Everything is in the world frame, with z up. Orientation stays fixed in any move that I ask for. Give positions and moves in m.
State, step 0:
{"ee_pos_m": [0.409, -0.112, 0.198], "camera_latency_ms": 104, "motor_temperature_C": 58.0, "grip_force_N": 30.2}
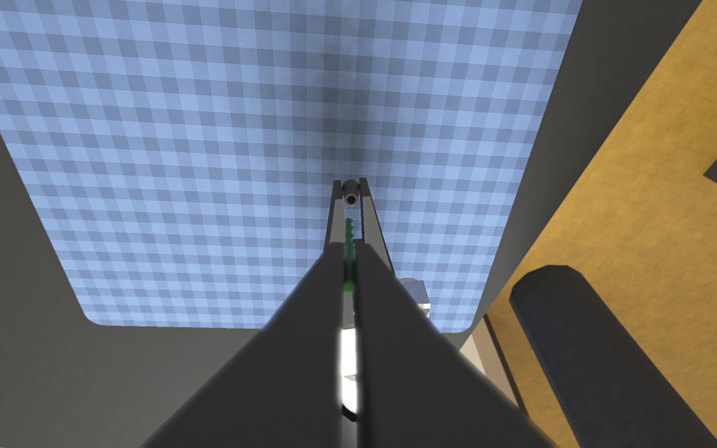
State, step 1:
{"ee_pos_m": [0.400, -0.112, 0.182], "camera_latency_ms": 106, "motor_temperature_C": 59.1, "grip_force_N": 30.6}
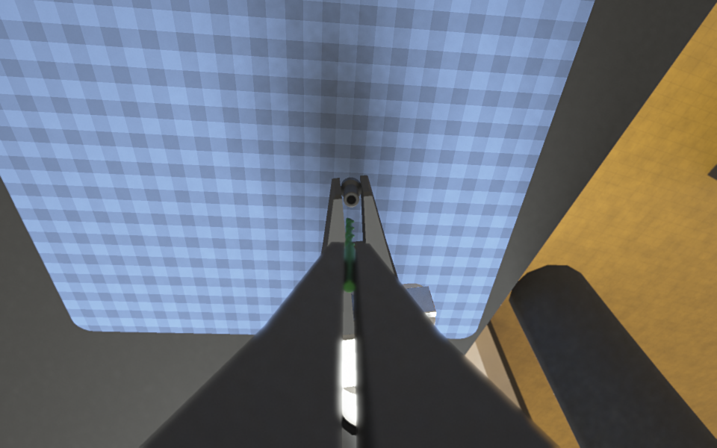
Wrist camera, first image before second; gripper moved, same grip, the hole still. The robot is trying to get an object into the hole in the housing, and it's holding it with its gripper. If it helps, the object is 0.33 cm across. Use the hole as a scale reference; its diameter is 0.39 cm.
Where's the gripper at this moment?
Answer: [0.400, -0.112, 0.182]
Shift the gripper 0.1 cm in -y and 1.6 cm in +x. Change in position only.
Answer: [0.016, -0.001, 0.000]
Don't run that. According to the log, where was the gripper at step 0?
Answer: [0.409, -0.112, 0.198]
